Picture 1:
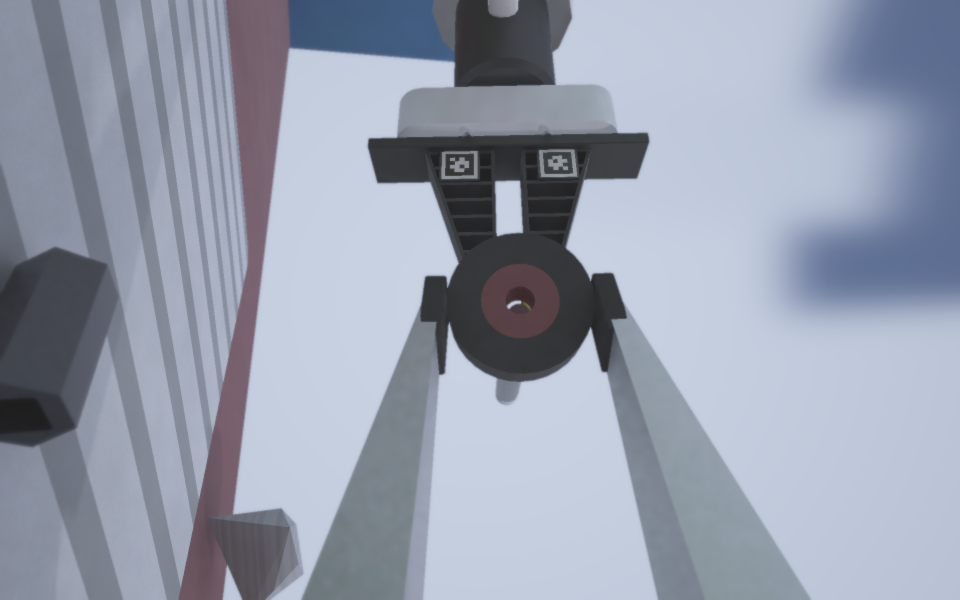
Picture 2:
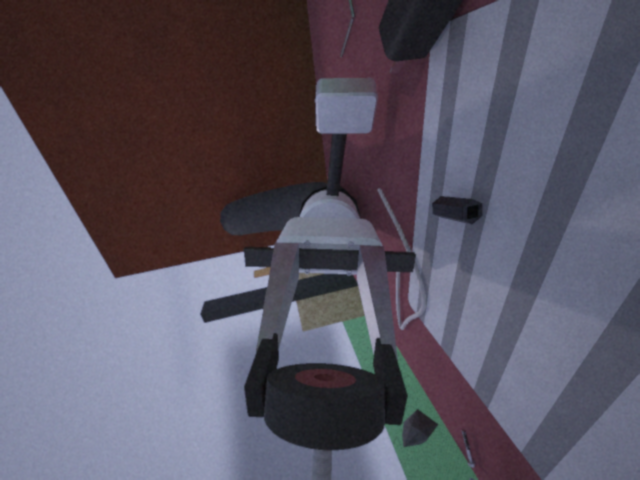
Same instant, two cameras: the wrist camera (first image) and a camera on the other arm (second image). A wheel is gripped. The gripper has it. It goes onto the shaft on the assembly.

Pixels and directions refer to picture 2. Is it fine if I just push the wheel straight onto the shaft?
Yes. It's lined up and straight, so slide it straight on.
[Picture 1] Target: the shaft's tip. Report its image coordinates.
(519, 314)
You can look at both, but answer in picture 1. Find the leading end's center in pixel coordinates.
(518, 313)
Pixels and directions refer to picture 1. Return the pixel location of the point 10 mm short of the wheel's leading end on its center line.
(519, 303)
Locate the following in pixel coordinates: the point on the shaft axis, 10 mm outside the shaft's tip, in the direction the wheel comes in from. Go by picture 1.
(520, 304)
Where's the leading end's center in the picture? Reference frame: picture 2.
(323, 416)
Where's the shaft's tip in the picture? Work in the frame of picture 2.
(322, 423)
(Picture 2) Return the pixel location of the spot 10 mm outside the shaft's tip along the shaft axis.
(323, 392)
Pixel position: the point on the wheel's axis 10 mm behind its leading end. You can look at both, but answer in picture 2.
(325, 386)
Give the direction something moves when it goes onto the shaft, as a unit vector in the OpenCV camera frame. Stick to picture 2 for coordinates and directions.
[-0.04, 0.97, -0.23]
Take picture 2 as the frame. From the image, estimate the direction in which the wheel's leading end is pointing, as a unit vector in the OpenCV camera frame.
[-0.04, 0.97, -0.23]
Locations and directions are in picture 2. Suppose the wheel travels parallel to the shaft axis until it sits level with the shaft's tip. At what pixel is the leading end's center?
(323, 423)
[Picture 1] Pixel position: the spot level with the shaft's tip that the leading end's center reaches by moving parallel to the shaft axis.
(518, 315)
